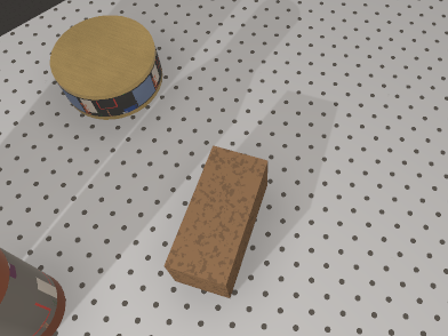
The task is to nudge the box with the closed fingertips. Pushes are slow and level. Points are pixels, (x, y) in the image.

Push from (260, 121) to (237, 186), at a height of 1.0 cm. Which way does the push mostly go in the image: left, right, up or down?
down

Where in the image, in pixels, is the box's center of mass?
(221, 221)

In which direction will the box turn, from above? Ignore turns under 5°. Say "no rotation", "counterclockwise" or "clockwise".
no rotation
